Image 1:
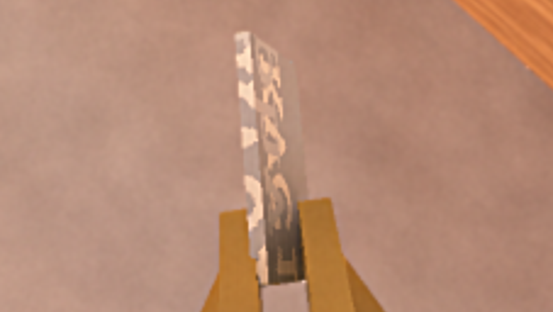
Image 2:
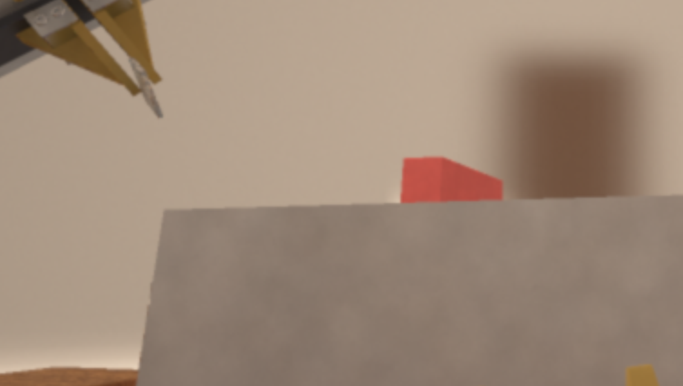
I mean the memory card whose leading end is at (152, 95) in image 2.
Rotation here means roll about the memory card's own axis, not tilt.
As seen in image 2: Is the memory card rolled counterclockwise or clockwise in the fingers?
clockwise

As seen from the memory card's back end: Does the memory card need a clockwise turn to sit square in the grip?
yes

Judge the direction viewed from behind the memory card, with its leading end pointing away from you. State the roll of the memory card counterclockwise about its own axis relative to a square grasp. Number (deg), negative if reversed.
+16.2

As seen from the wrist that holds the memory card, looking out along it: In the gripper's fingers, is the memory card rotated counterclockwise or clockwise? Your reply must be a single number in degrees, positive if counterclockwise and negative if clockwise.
+16.2
